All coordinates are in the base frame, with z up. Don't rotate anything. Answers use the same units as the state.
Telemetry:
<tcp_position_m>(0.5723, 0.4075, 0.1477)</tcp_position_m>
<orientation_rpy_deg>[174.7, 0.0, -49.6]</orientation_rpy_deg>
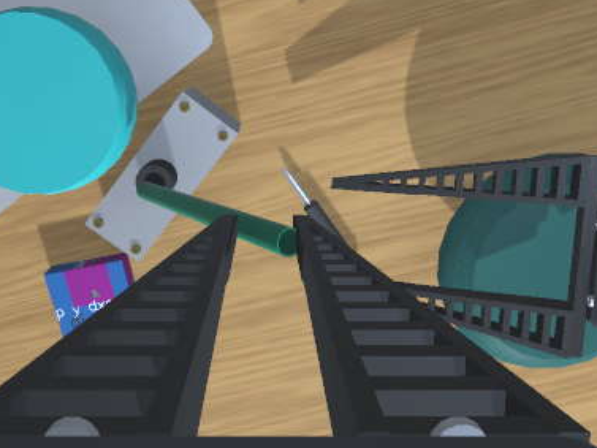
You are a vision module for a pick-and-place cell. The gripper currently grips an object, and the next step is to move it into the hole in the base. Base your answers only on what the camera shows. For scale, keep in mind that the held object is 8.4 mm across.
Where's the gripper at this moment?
(0.5723, 0.4075, 0.1477)
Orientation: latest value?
[174.7, 0.0, -49.6]
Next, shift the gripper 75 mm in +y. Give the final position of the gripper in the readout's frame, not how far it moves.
(0.5723, 0.4825, 0.1477)
